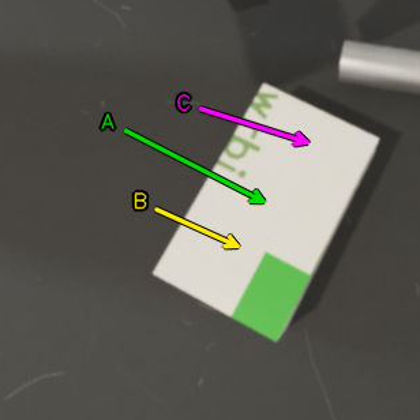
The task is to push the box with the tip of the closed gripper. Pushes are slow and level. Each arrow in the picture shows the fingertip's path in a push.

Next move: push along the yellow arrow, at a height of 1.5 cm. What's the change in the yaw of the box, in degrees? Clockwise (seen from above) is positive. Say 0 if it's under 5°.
-25

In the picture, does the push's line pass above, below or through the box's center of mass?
Below it

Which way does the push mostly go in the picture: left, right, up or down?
right

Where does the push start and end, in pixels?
From (156, 209) to (237, 245)
